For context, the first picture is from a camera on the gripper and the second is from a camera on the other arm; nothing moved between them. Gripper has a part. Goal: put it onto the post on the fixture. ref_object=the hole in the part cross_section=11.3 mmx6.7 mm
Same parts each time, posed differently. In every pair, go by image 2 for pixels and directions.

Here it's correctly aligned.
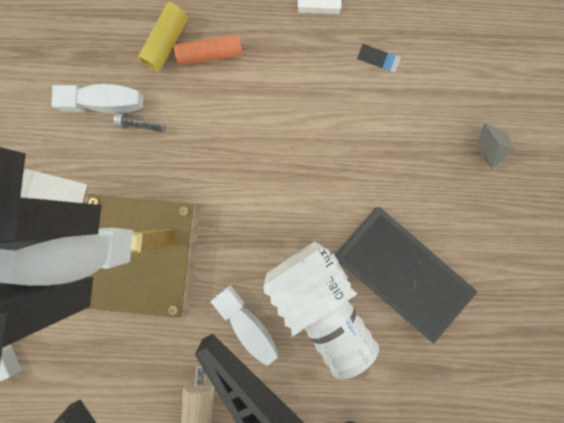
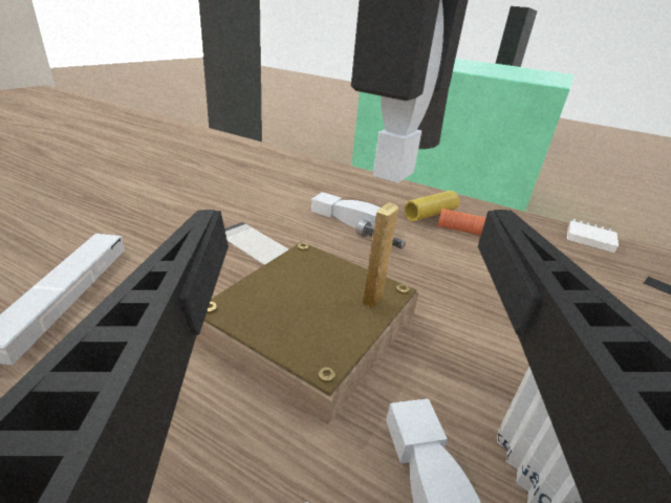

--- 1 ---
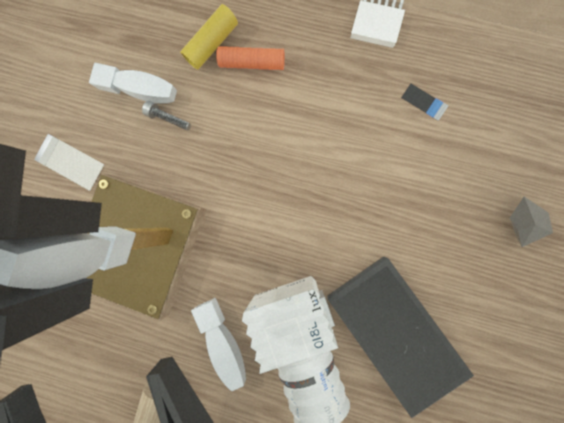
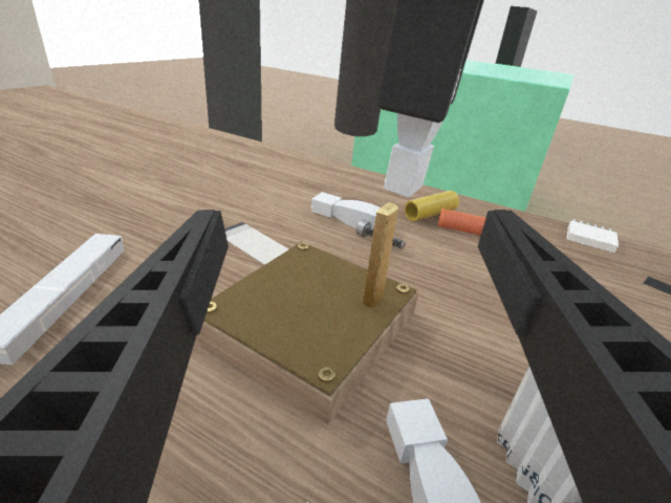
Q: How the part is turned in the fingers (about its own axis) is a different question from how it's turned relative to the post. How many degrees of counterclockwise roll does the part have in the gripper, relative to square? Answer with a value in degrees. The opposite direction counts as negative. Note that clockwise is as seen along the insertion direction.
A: -11

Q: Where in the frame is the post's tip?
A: (388, 206)

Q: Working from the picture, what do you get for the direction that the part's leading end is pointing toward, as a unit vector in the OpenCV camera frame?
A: [-0.14, 0.82, 0.55]

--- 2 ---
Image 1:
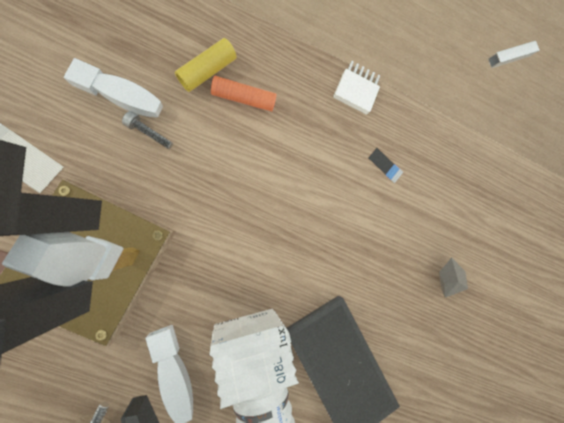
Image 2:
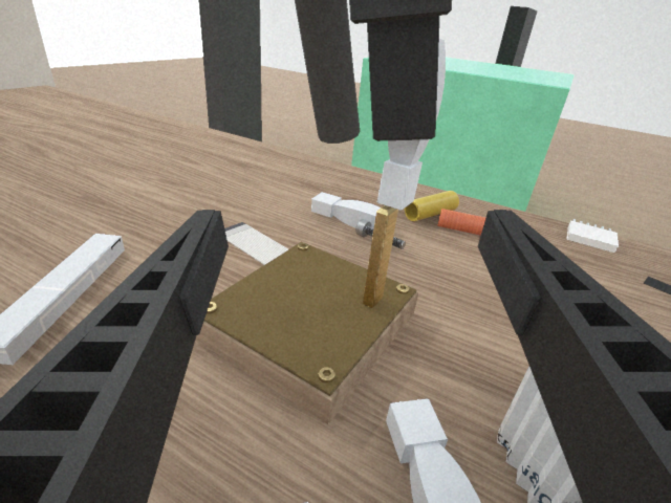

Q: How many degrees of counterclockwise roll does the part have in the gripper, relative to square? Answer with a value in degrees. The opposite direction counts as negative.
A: -18

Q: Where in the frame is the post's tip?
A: (388, 206)

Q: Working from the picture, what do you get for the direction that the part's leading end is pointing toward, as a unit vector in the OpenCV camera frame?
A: [-0.13, 0.89, 0.44]

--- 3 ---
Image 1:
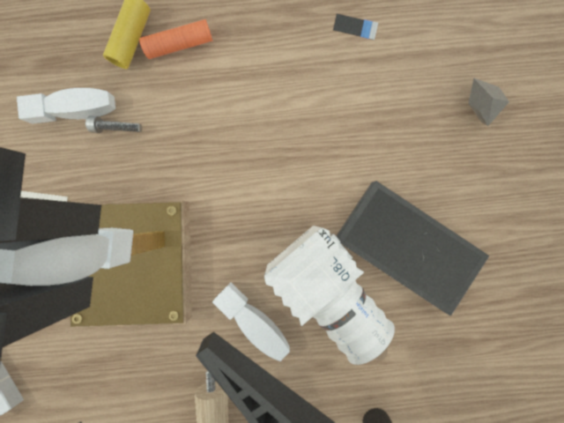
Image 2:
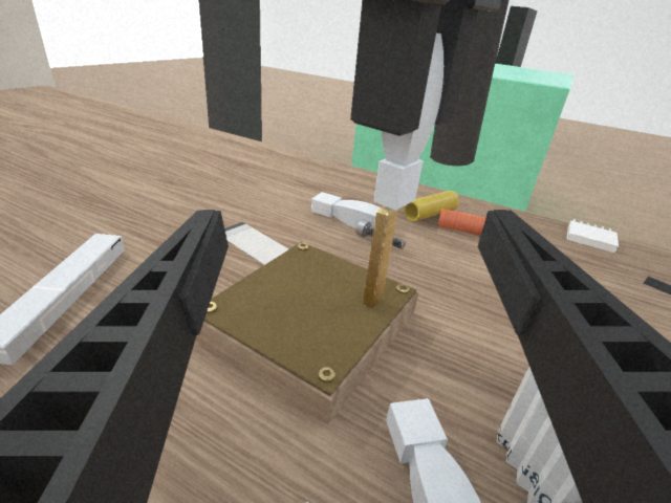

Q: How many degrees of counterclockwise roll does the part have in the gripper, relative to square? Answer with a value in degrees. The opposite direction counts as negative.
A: 0

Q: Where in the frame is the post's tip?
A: (388, 206)

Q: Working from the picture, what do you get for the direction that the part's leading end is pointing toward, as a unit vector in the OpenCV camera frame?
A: [-0.08, 0.85, 0.52]
